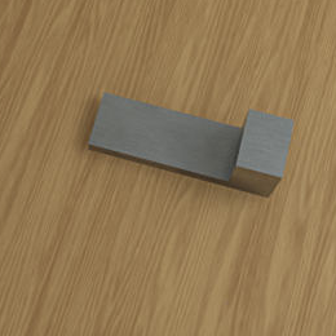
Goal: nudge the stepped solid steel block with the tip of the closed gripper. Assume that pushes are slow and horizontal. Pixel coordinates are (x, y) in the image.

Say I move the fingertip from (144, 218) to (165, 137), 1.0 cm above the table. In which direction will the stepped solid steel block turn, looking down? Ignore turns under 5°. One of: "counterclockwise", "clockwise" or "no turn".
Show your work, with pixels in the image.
In the image, it goes mostly up.
The center of mass is at (213, 147).
The push's line passes left of the center of mass.
Pushing up, left of the center of mass, turns it clockwise.
Answer: clockwise
